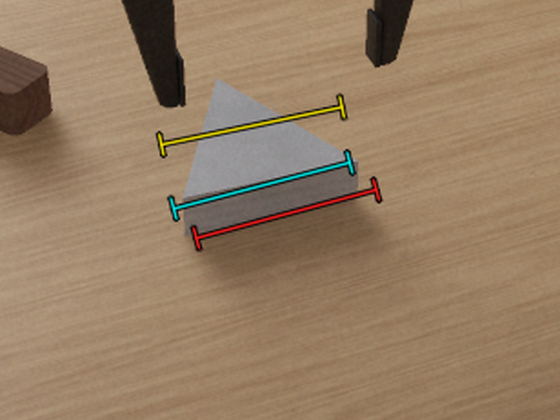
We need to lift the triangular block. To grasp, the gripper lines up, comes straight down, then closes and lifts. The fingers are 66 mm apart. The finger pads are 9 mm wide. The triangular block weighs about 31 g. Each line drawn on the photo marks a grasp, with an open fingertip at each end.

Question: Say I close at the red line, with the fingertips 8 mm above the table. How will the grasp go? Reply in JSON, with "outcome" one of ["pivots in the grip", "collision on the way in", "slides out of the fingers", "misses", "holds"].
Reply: {"outcome": "misses"}
